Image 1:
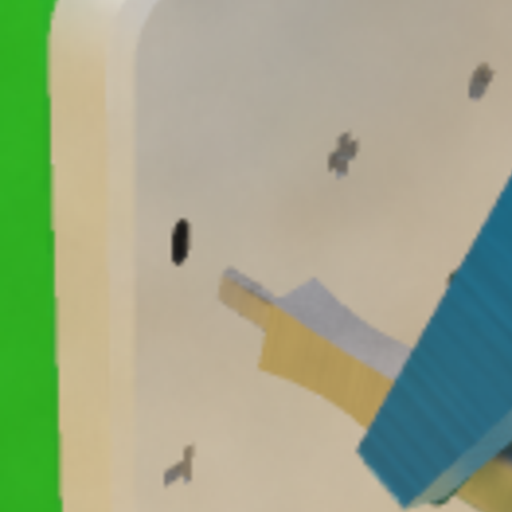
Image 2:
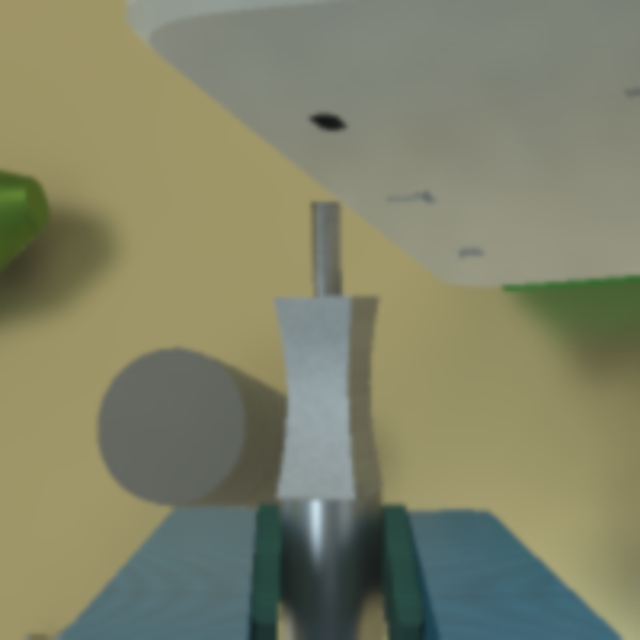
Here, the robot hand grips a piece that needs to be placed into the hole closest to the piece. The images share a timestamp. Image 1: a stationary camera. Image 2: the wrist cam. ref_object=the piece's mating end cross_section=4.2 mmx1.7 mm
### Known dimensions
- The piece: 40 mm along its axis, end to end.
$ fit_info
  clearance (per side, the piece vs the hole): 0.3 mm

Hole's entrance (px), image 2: [328, 122]
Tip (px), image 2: [325, 202]
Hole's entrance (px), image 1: [180, 242]
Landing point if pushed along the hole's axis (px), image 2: [326, 130]
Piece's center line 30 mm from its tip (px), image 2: [332, 545]
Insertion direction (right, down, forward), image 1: [-0.78, -0.36, 0.51]
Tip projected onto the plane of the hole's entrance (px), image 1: [175, 264]

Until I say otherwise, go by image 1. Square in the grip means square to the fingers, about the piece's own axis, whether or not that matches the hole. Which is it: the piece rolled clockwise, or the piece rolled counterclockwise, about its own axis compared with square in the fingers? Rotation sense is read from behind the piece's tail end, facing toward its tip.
Counterclockwise

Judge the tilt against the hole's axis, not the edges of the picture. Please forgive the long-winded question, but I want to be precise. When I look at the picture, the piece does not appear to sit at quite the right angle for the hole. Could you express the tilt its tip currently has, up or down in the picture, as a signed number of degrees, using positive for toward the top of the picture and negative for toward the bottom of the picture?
+9°
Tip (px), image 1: [224, 283]

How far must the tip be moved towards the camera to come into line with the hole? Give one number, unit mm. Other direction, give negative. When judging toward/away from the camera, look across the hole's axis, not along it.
0.5

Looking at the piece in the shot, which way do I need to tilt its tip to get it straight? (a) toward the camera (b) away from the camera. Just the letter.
b

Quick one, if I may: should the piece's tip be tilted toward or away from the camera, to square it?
Away
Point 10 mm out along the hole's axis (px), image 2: [327, 235]
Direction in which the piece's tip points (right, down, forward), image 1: [-0.75, -0.51, 0.42]

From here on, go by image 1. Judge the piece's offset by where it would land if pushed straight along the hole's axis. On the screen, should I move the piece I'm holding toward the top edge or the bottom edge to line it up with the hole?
top
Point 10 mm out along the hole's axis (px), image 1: [257, 272]
